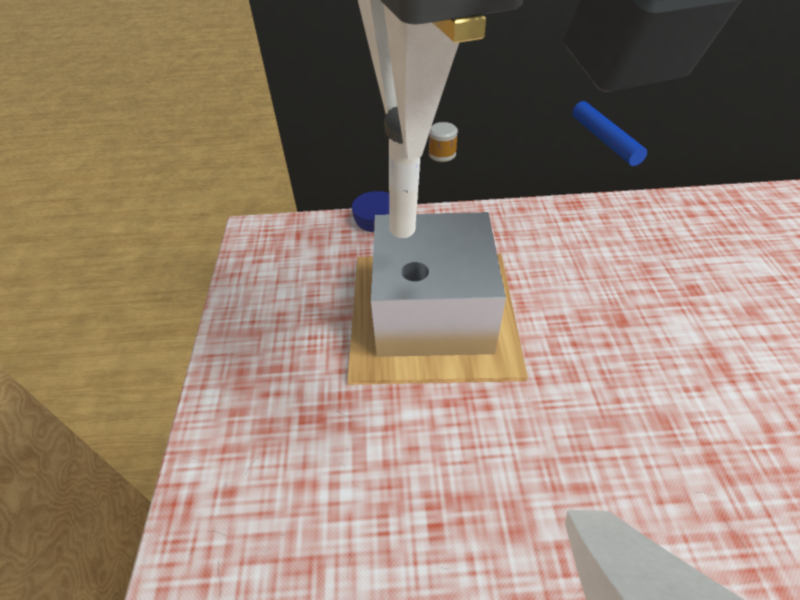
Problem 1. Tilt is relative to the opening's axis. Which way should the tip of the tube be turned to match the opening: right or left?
Right
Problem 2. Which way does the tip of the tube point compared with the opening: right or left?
Left
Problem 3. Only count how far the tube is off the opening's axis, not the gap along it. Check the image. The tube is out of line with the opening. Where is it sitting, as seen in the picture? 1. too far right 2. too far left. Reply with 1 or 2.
2
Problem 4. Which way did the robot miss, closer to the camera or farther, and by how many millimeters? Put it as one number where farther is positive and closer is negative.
+5.8 mm
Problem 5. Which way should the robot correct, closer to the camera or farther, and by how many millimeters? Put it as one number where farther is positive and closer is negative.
-5.8 mm
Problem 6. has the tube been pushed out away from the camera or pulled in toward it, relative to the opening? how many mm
pushed out away from the camera, 5.8 mm
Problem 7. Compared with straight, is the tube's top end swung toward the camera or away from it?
The top end is swung toward the camera.
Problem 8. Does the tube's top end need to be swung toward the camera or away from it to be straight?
The top end needs to be swung away from the camera.
